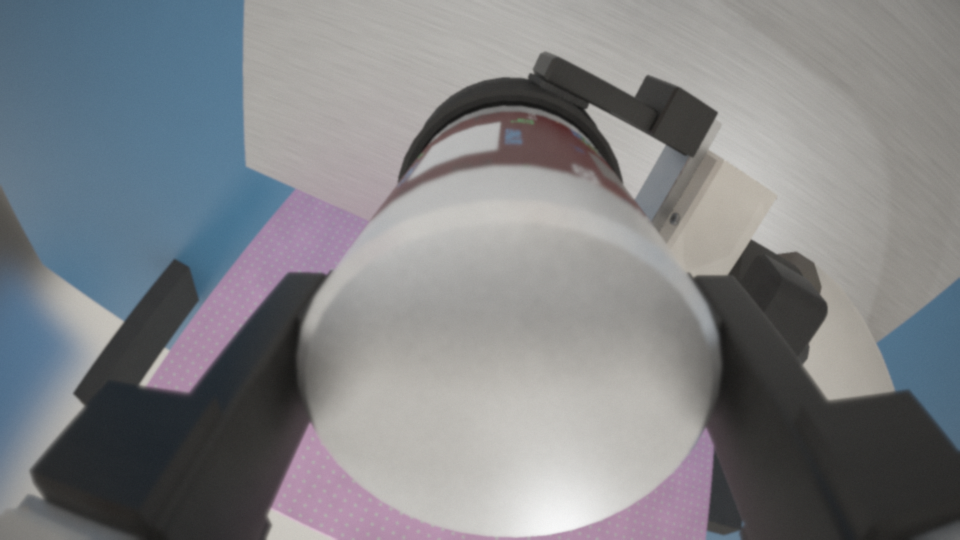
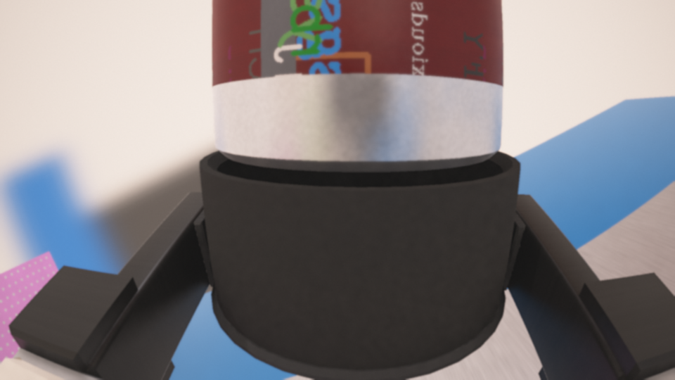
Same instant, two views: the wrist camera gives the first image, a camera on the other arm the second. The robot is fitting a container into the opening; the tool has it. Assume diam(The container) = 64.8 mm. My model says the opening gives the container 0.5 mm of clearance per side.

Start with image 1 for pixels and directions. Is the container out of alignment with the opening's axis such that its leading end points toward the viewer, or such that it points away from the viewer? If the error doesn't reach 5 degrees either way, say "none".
none
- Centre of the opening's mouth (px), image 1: [510, 205]
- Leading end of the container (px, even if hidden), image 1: [510, 208]
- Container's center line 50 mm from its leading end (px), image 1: [510, 279]
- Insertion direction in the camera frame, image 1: [0.06, -0.43, 0.90]
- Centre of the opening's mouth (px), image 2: [360, 150]
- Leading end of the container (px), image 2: [358, 145]
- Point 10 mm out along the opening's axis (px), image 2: [360, 108]
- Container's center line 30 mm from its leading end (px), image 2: [357, 17]
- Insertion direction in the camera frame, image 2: [0.01, 0.97, 0.25]
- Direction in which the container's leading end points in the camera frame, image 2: [0.01, 0.97, 0.25]
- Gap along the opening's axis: 1.2 mm
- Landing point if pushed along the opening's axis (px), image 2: [358, 151]
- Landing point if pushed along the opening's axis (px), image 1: [510, 206]

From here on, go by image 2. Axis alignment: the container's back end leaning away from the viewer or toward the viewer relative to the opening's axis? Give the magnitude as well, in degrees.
0 degrees
